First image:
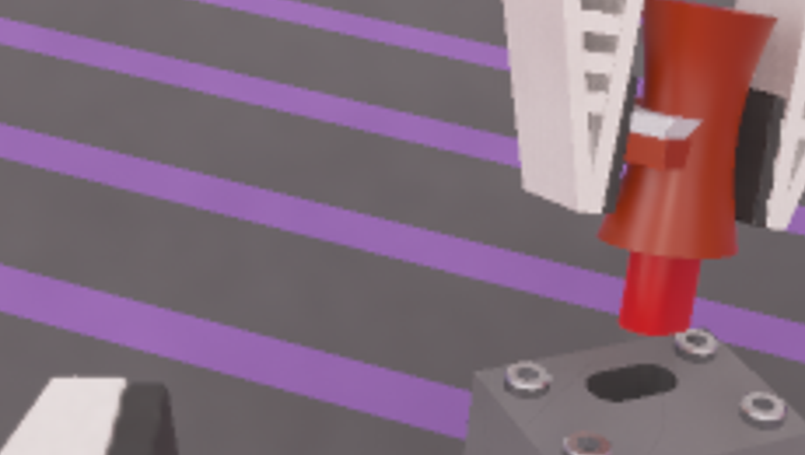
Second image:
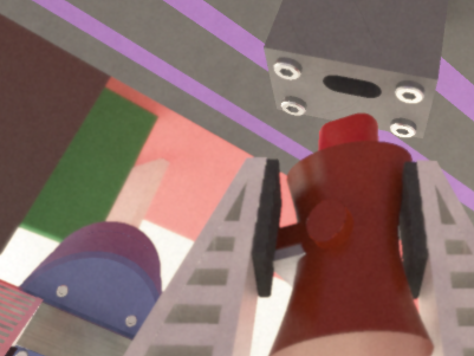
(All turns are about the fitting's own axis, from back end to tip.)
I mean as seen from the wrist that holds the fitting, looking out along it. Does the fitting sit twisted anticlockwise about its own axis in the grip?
Yes
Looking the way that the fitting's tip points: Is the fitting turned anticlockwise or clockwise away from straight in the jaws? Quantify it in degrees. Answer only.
26 deg anticlockwise
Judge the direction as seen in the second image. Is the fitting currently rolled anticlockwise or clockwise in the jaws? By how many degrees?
26 deg anticlockwise
